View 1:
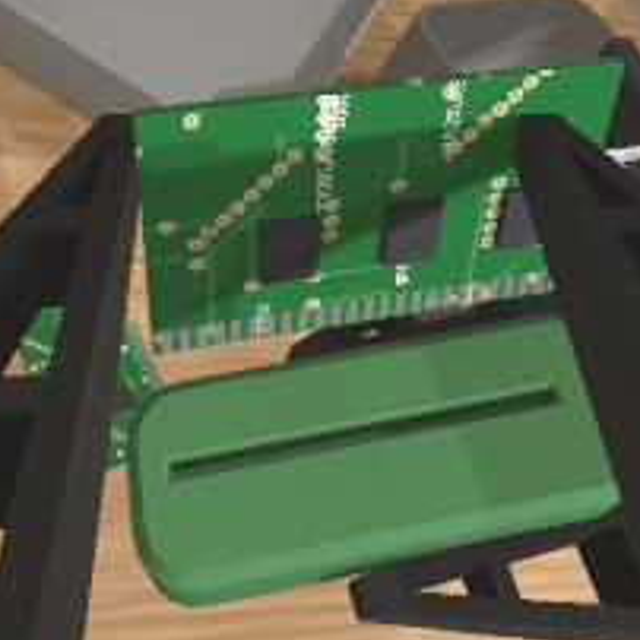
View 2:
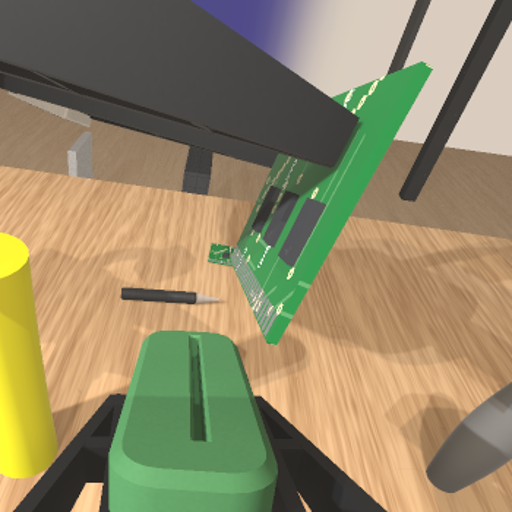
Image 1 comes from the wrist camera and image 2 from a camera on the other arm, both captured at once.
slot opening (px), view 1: (367, 430)
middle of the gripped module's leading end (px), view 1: (365, 316)
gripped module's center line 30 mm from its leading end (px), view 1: (386, 117)
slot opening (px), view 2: (197, 373)
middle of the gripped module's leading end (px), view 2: (246, 291)
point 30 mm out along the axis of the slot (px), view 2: (209, 223)
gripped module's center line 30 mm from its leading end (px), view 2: (328, 124)
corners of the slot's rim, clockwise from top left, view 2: (191, 335), (198, 335), (207, 438), (194, 437)
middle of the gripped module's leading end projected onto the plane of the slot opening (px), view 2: (236, 376)
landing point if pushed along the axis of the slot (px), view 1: (354, 368)
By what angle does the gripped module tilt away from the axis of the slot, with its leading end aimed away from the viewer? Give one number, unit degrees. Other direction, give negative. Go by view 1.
-19
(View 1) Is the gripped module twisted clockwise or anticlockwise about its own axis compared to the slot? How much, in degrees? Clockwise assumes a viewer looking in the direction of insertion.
anticlockwise, 1°
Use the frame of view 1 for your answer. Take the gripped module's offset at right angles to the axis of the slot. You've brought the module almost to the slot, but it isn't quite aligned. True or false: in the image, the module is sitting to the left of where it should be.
True
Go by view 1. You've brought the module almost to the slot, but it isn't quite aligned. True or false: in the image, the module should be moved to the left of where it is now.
False
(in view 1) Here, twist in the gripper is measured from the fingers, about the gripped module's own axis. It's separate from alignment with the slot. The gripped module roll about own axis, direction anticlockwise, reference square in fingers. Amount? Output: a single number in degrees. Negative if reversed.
+11
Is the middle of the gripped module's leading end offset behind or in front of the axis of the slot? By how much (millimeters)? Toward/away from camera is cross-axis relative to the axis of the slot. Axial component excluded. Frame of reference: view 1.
behind, 7.4 mm
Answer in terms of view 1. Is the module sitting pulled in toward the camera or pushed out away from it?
Pushed out away from the camera, 7.4 mm.
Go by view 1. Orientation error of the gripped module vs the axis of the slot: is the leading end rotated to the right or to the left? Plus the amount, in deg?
right, 5°
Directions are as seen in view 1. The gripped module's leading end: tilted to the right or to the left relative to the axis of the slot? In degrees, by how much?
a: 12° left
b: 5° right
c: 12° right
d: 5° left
b
